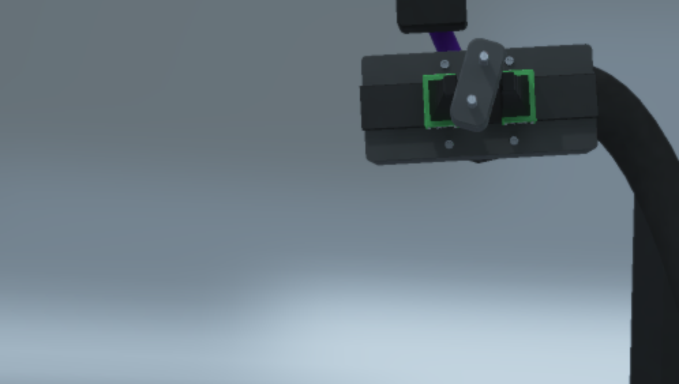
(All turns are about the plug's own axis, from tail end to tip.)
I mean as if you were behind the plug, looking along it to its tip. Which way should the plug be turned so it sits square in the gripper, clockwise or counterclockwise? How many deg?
Clockwise, 19°
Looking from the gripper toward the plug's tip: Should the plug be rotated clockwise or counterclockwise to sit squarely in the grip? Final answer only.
Clockwise
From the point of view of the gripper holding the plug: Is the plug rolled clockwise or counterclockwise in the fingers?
Counterclockwise
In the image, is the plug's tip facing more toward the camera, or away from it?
Toward
